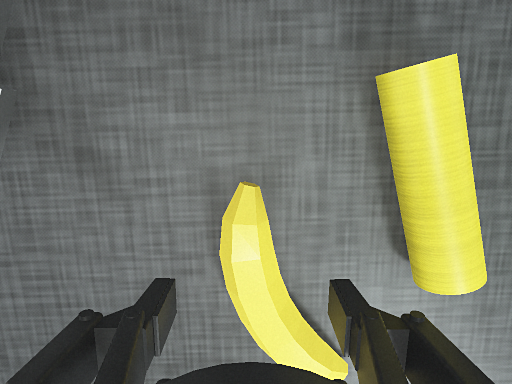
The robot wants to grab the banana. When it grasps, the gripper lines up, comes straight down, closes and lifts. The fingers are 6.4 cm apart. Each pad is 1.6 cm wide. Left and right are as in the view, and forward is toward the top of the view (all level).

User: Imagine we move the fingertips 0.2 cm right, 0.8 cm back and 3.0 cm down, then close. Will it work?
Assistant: Yes.
